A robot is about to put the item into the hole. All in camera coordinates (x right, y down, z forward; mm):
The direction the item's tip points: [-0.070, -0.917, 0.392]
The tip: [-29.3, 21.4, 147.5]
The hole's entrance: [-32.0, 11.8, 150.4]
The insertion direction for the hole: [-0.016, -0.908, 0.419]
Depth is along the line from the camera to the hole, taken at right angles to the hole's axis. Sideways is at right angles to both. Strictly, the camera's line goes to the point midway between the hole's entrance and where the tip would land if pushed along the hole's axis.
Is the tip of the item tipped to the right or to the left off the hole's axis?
left
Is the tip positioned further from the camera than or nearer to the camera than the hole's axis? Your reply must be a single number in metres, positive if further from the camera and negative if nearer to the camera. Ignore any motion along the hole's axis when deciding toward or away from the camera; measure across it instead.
0.0008
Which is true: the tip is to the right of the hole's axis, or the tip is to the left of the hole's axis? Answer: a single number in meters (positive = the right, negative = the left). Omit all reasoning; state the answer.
0.0028
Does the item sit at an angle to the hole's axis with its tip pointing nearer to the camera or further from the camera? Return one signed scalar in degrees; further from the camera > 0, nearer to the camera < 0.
-1
